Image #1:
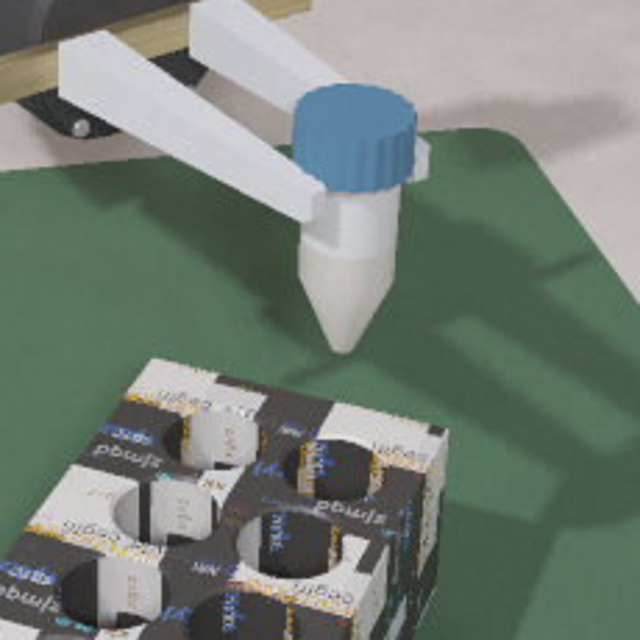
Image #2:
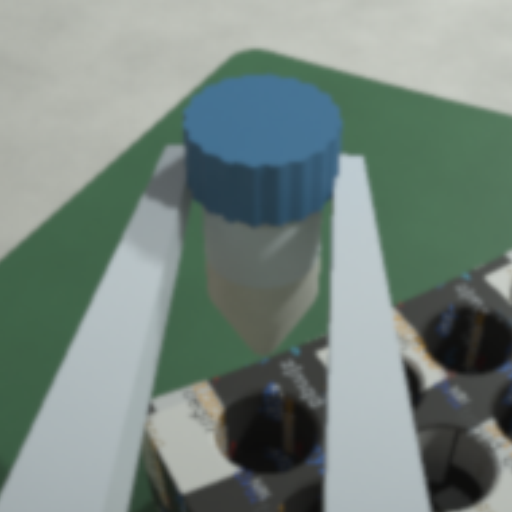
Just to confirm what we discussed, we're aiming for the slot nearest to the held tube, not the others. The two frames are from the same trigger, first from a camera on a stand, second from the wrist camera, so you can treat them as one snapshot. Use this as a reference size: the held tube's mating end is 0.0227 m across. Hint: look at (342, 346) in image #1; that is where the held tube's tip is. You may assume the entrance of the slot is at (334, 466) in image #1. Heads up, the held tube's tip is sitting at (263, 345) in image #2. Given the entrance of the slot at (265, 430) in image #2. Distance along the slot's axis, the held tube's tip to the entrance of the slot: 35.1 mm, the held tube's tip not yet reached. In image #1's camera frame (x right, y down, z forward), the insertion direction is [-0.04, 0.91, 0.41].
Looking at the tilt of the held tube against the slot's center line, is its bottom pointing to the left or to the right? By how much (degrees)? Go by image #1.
0°
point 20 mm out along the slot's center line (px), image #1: (338, 398)
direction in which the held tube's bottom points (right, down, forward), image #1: [-0.04, 0.91, 0.41]
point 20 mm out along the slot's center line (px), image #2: (265, 385)
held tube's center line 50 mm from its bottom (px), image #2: (262, 177)
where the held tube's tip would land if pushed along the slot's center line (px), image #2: (264, 430)
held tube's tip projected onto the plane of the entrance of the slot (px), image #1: (335, 466)
